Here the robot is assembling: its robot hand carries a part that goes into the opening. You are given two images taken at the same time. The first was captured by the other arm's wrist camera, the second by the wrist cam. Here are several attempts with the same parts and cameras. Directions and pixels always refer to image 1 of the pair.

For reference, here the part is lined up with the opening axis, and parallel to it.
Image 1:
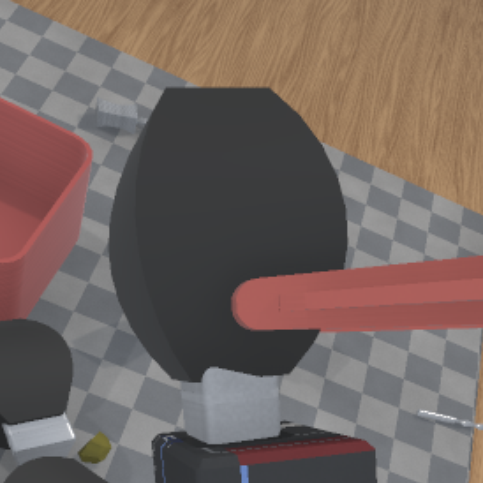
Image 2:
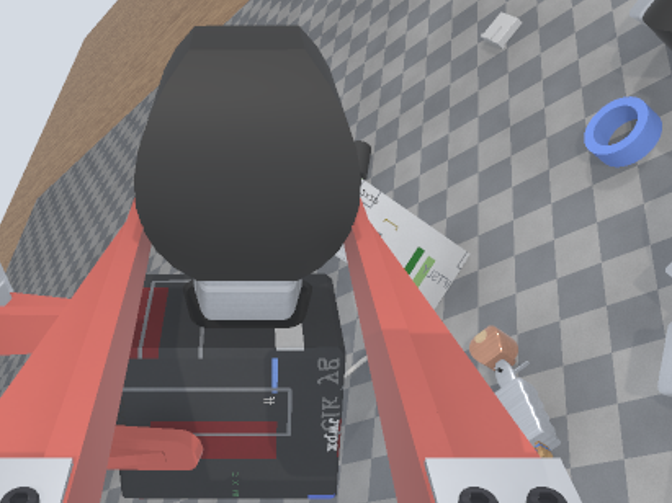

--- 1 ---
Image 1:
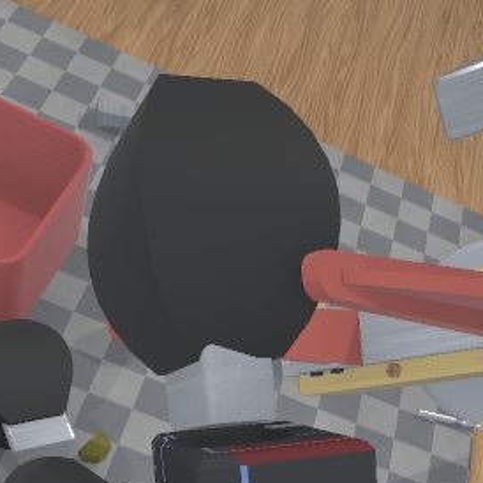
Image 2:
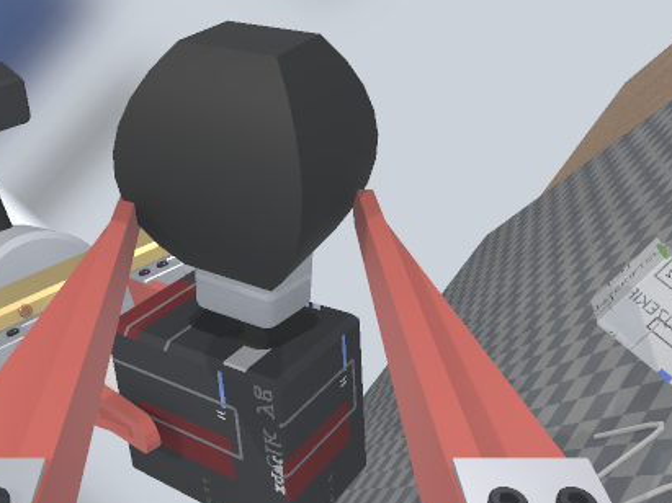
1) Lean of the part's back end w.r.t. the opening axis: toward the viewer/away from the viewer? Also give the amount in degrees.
Away, 7.5°

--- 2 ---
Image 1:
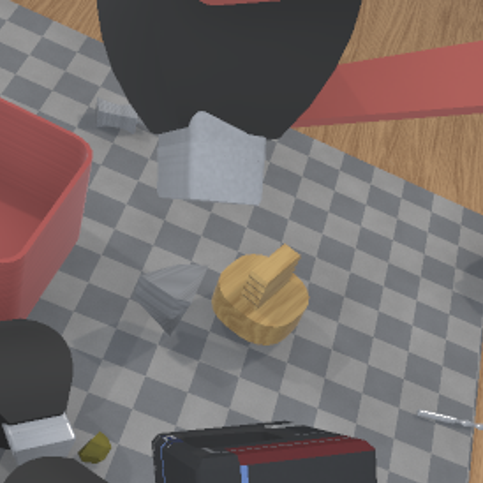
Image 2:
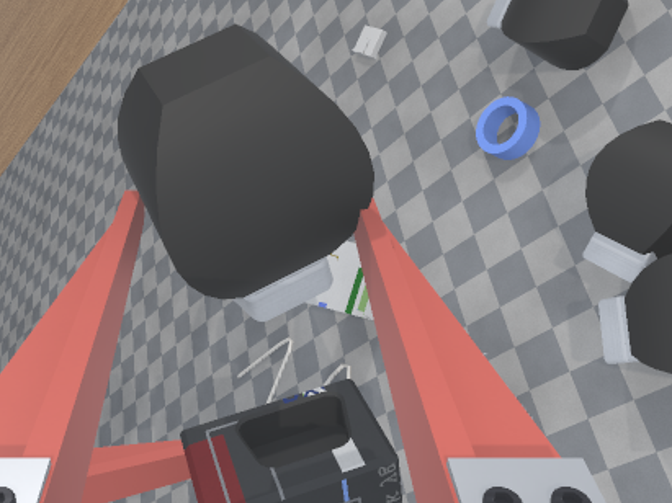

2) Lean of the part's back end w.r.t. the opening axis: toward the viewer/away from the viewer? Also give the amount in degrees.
Toward, 7.9°

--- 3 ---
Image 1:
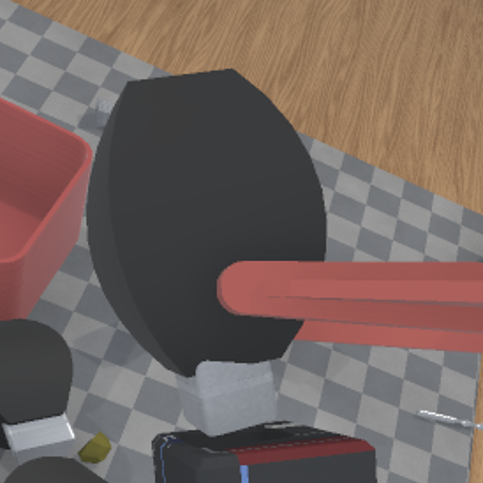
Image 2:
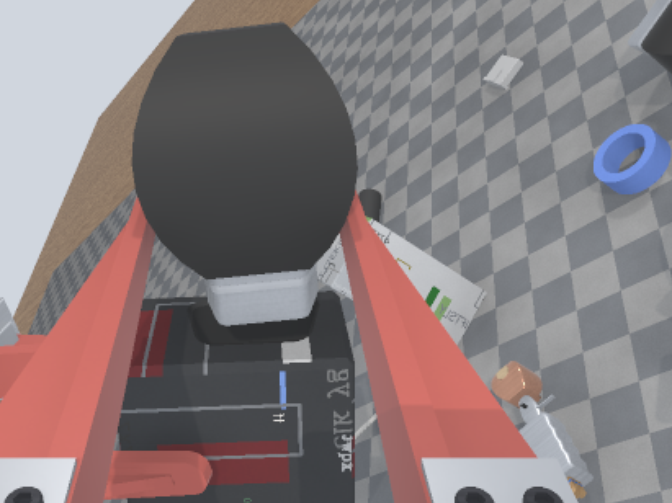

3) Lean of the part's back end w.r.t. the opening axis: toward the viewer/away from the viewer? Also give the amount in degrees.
Toward, 5.0°

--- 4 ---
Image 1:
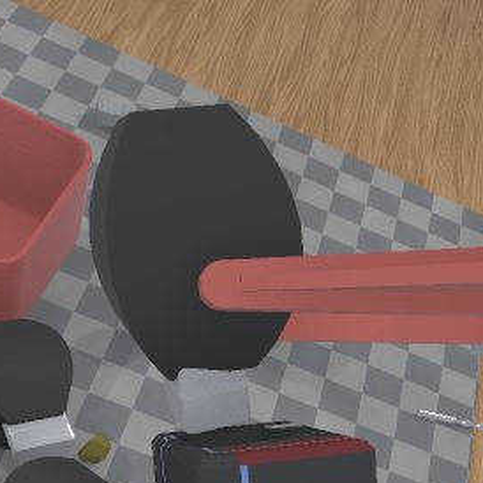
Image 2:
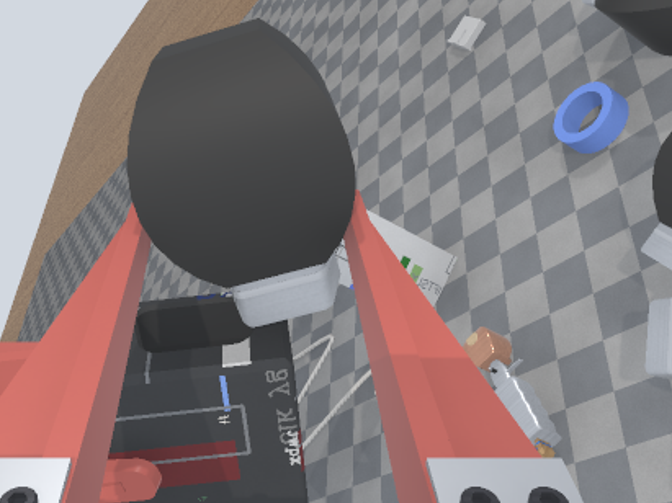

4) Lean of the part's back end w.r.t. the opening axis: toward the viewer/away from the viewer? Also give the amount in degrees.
Toward, 10.6°

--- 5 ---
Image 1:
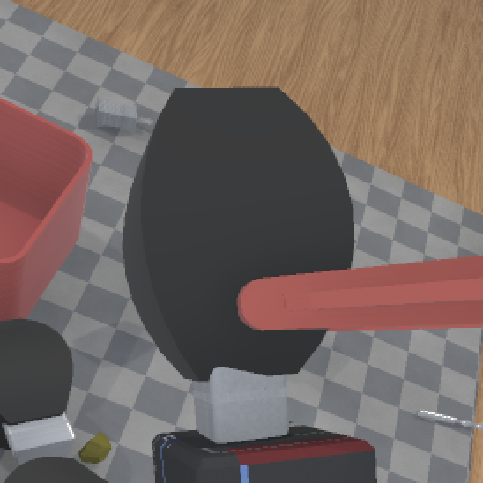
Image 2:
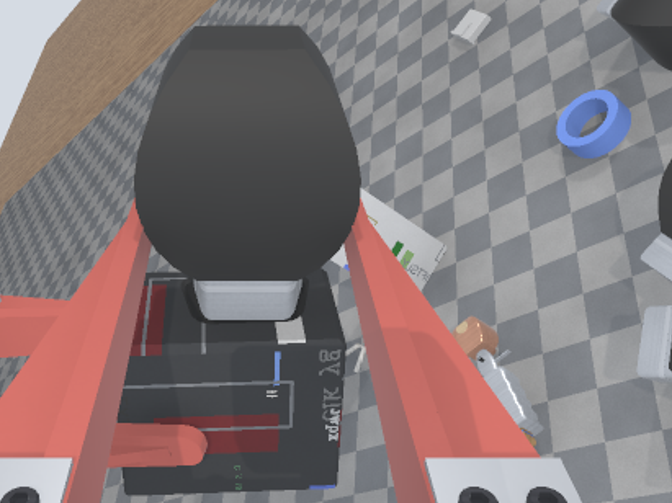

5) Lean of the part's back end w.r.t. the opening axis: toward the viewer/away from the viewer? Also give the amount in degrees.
0.0°
